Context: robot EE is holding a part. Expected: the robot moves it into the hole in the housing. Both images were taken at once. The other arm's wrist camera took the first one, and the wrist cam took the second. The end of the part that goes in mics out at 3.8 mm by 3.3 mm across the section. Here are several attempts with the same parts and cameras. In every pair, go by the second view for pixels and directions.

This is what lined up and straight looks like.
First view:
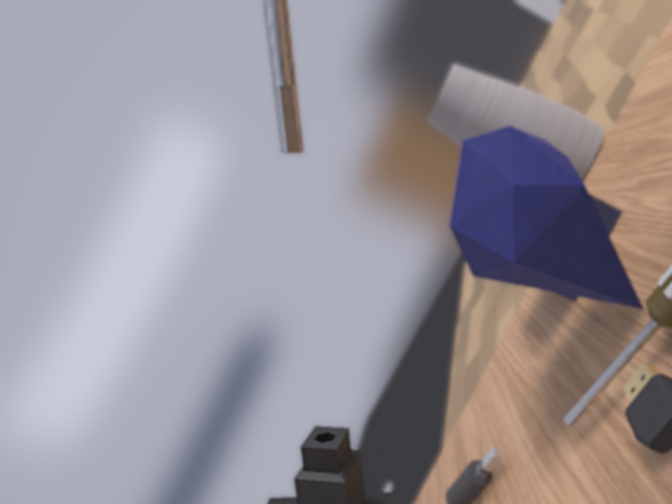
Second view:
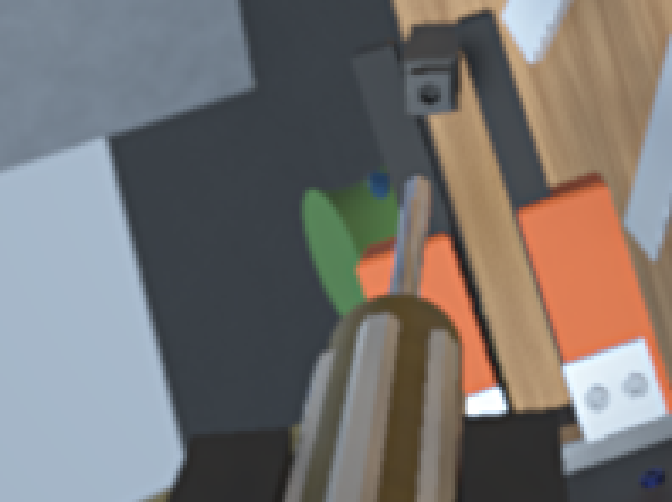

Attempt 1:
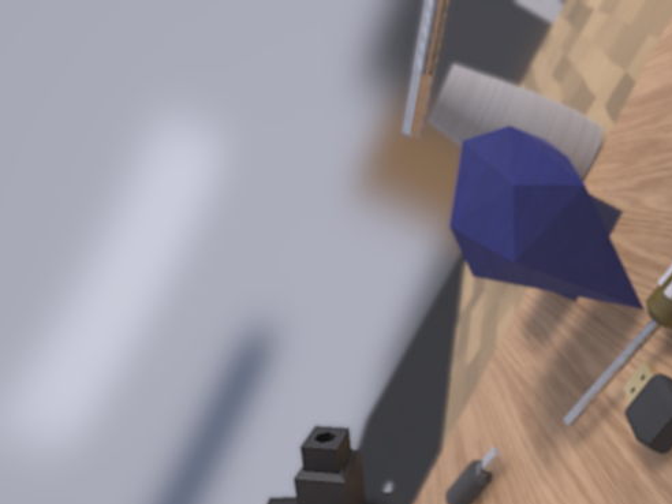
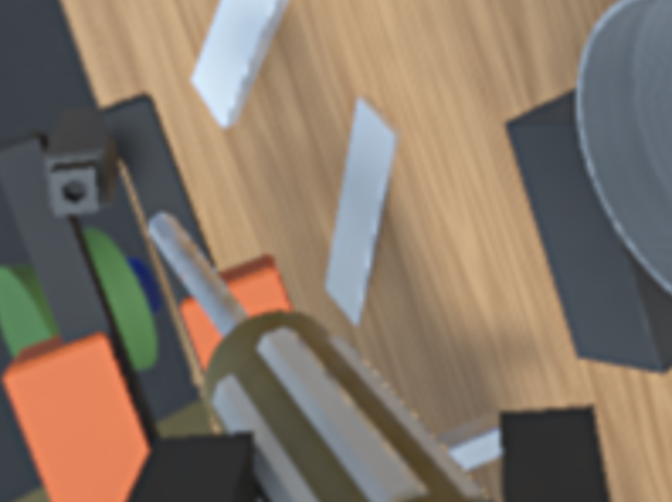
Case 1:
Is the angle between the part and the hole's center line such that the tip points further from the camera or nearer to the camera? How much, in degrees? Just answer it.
4.5 degrees further

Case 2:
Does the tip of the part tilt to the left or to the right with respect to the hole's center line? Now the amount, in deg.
12.9 degrees left

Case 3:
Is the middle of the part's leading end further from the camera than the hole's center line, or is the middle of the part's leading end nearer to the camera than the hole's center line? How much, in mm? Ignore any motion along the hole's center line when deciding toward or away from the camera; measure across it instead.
15.5 mm nearer

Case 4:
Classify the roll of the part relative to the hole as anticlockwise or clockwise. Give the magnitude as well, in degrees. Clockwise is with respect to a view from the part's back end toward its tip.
0.0 degrees

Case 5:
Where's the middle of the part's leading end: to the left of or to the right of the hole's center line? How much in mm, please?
13.8 mm right
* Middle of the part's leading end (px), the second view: (161, 224)
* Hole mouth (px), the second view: (74, 191)
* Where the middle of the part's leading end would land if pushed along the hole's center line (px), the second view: (173, 123)
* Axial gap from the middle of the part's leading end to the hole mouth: 55.4 mm
